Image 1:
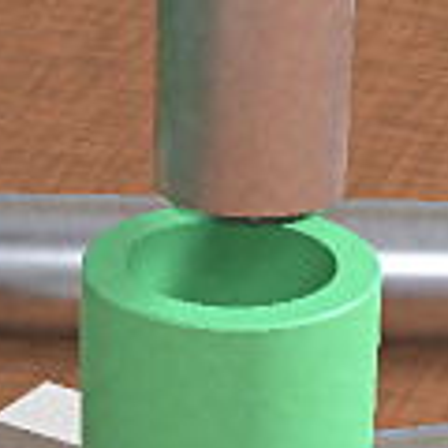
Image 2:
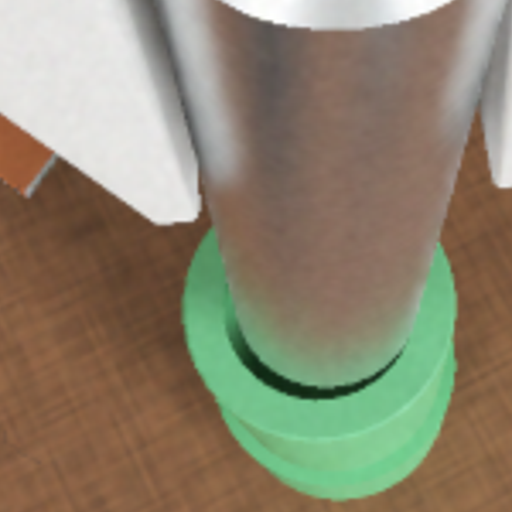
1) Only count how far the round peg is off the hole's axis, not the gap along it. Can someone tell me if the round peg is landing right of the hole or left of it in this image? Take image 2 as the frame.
It's landing right of it.
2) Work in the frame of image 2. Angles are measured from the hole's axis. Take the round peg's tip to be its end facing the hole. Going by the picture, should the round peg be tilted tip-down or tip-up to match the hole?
tip-up
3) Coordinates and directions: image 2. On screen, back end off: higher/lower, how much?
Higher, 3°
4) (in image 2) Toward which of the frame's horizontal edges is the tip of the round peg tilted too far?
Toward the bottom edge
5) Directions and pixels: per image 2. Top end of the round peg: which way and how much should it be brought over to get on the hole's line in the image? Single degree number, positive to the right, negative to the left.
-3°
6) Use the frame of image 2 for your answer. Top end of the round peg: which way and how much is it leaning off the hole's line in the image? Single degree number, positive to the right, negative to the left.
3°
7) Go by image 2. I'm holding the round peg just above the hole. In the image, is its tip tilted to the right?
No
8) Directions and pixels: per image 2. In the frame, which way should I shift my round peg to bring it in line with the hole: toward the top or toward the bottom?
top
